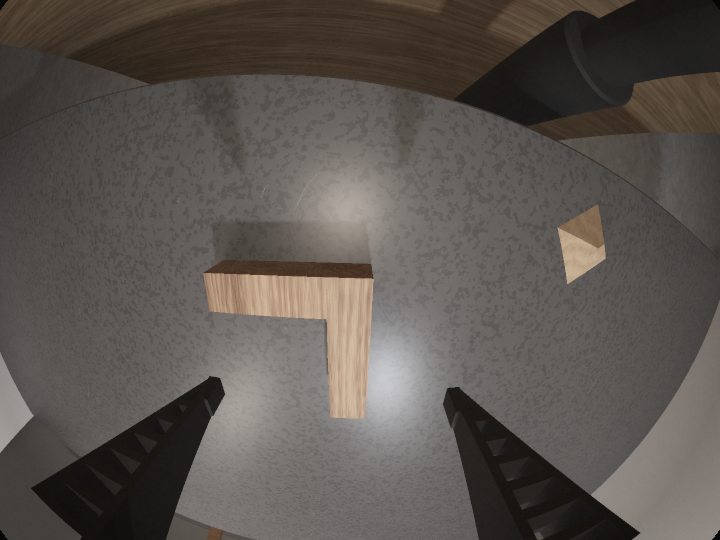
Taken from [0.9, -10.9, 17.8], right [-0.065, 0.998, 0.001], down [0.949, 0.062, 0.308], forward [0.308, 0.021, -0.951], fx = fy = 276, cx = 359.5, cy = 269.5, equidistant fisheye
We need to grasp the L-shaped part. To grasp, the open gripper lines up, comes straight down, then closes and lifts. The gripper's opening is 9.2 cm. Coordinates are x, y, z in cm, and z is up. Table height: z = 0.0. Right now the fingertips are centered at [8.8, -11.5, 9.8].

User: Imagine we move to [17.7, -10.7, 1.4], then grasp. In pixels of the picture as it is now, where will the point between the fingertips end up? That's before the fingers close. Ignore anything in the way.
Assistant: [348, 403]

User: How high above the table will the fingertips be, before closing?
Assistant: 1.4 cm

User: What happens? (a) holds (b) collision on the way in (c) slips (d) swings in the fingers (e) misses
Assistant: a

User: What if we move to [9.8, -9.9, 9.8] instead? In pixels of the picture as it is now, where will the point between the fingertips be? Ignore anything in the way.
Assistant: [370, 414]

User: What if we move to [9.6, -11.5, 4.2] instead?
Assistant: [338, 339]

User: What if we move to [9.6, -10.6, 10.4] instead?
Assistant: [352, 422]

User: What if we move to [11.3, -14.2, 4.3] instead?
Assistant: [294, 359]

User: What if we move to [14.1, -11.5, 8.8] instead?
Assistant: [331, 449]

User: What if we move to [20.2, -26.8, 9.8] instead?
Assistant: [142, 459]

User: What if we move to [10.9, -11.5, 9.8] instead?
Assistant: [330, 428]

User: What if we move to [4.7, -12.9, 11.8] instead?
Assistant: [274, 332]
